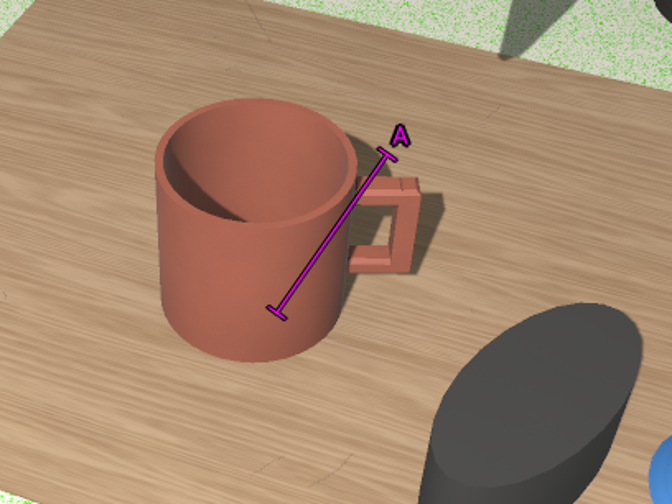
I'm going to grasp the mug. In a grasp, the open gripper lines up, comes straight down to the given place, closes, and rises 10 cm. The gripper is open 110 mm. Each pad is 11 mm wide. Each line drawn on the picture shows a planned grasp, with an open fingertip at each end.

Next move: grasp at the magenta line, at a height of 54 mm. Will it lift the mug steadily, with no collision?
Yes.
